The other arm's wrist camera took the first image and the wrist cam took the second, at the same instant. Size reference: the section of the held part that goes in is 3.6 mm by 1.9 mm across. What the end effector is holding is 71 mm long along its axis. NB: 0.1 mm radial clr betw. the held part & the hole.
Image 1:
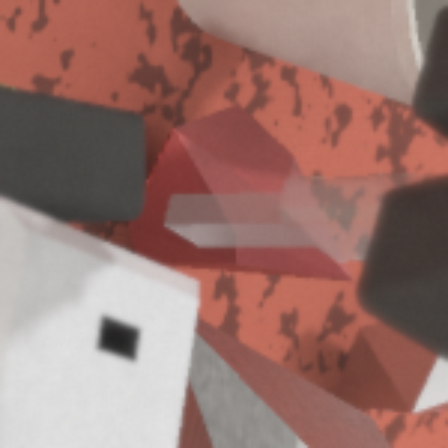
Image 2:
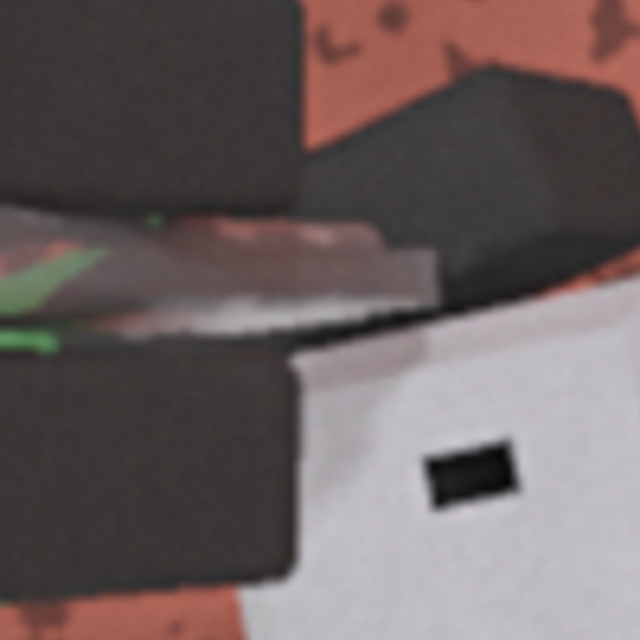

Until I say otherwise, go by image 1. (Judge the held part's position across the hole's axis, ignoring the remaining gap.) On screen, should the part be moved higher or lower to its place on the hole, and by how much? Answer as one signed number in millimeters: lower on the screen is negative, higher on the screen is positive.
-7.2 mm

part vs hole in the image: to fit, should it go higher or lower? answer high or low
low

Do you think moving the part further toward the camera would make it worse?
No
